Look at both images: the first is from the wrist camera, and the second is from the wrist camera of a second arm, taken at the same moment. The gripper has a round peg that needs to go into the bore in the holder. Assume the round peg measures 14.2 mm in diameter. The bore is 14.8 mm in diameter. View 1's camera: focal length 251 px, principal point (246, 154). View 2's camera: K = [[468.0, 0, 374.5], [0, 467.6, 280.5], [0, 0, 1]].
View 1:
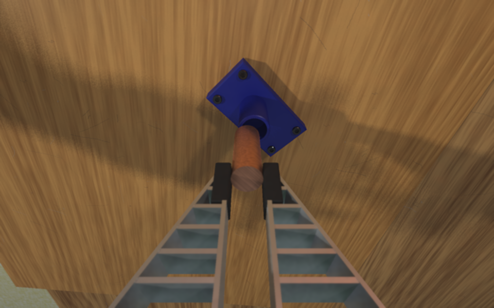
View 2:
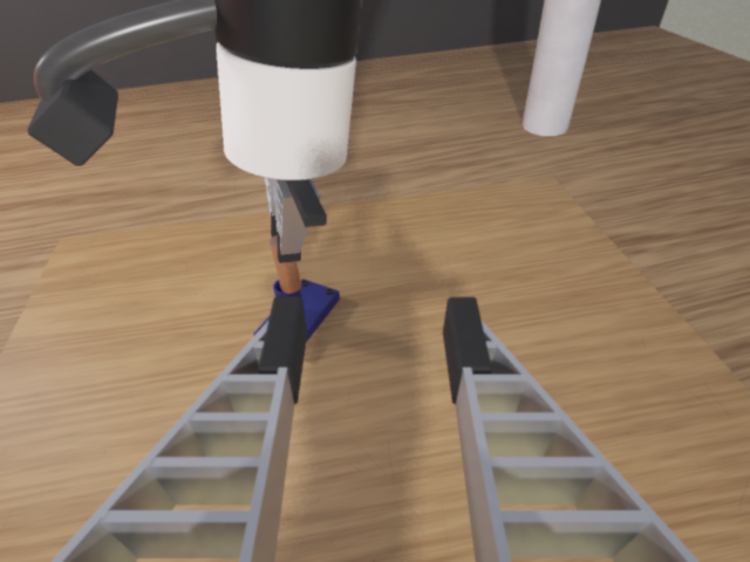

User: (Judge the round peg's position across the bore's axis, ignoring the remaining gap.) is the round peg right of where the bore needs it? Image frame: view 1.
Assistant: no

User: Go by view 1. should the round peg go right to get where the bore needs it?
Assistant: yes

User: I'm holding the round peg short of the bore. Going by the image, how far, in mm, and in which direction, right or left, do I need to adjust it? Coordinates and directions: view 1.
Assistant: 4.2 mm, right

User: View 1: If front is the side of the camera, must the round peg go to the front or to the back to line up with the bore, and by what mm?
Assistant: To the front, 3.2 mm.

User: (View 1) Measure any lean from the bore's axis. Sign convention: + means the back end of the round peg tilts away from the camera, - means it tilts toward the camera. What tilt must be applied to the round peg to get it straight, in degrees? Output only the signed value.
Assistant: +2
